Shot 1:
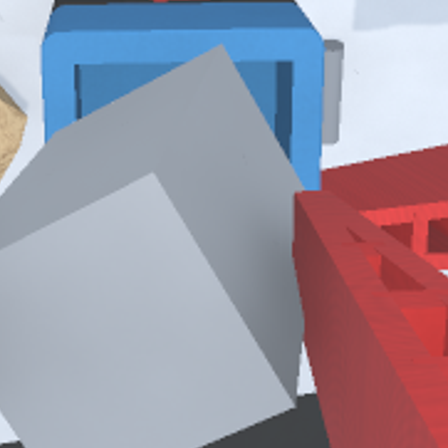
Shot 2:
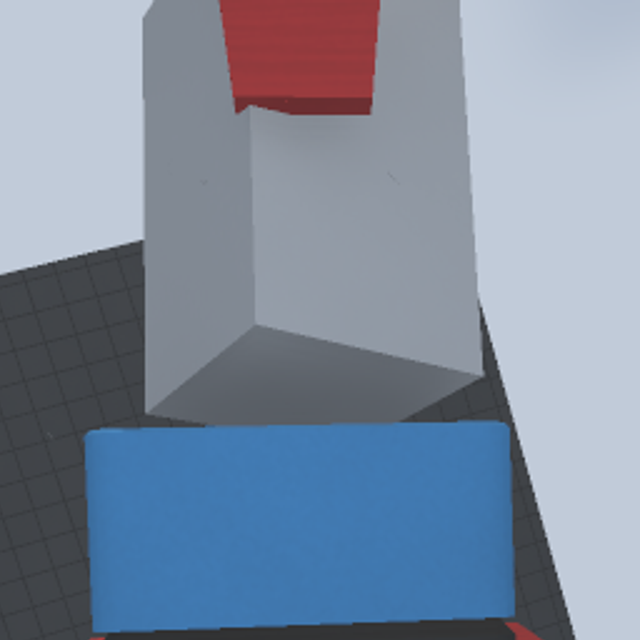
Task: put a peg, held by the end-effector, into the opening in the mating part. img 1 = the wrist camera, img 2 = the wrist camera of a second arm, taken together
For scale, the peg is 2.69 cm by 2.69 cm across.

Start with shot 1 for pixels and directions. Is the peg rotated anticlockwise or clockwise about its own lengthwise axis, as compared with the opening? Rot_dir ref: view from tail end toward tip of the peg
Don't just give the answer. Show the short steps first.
Across its tip, its midline runs from [136, 88] to [233, 251]
Matched to the opening, that would run from [185, 78] to [186, 260]
So it's rolled about 30° anticlockwise
Answer: Anticlockwise
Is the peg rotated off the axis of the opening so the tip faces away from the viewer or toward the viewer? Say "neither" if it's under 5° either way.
neither
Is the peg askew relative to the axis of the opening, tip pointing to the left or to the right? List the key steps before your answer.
Tip at [186, 171]
30 mm back along its center line: [144, 263]
If it were straight, that would be at [200, 264]
The difference has a component of 55.2 px to the left
At about 8.88 px/mm, that's 55.2 / 8.88 = 6.2 mm
Its tail end leans asin(6.2 / 30) = 12° that way, so its tip points to the right
Answer: Right
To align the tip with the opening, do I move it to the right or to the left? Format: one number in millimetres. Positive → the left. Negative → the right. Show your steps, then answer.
Tip at [186, 171], opening at [185, 165]
Gap along the axis ≈ 5.7 mm
Pushed straight in, it lands at [183, 157]
Its miss has a component of 0.2 px to the left
Scale that way ≈ 6.97 px/mm
Offset = 0.2 / 6.97 = 0.0 mm
Answer: 0.0
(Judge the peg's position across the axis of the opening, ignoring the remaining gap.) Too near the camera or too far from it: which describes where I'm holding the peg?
Too near the camera.
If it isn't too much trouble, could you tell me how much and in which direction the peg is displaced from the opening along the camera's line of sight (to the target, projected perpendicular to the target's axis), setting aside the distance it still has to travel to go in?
1.2 mm toward the camera
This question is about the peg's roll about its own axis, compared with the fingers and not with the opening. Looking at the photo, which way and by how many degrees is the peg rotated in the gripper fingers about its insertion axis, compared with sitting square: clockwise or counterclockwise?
counterclockwise, 30°
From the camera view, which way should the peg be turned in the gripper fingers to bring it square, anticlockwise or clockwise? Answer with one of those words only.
clockwise
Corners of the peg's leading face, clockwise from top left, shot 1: [55, 132], [222, 43], [317, 211], [153, 289]
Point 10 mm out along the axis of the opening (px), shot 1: [189, 190]
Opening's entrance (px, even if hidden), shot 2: [301, 447]
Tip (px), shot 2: [310, 395]
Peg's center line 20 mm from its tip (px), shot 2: [304, 225]
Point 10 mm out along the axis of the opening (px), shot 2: [298, 355]
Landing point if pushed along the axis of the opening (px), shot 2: [312, 447]
